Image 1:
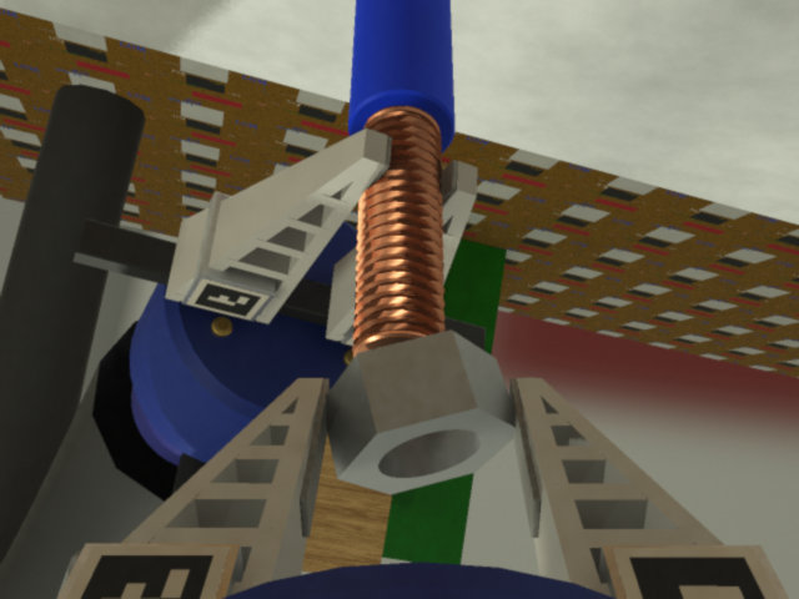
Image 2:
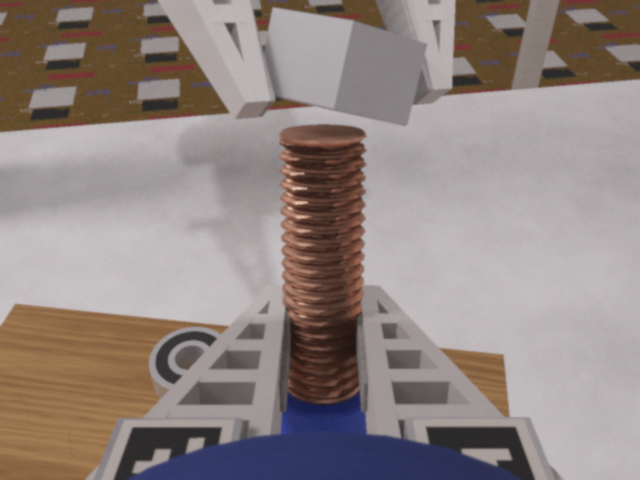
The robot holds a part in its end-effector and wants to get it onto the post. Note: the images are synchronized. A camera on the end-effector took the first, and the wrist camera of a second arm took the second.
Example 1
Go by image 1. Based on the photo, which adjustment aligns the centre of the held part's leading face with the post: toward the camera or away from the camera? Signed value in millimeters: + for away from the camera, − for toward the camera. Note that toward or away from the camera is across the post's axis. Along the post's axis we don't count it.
0.0
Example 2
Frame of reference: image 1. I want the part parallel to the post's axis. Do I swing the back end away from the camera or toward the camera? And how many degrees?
away, 0.3°
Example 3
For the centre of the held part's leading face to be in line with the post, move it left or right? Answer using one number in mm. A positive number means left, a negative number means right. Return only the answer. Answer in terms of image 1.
+1.7
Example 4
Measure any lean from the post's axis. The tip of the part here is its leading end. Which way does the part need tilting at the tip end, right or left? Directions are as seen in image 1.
Right
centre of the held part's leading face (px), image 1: [408, 379]
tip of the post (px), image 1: [399, 358]
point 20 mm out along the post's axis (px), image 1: [397, 473]
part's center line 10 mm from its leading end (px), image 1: [424, 433]
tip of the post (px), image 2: [322, 130]
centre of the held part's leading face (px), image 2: [330, 108]
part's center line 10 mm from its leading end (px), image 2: [343, 51]
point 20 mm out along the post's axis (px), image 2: [322, 11]
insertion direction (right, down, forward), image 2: [0.00, 0.94, 0.33]
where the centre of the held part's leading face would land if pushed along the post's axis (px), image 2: [330, 130]
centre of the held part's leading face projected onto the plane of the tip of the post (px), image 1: [409, 358]
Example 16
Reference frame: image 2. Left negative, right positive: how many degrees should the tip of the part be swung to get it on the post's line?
12.7°
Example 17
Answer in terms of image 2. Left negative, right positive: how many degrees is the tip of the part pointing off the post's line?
-12.7°
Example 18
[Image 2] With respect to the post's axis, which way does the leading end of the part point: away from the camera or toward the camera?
toward
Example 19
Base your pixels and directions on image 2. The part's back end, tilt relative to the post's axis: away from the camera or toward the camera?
away
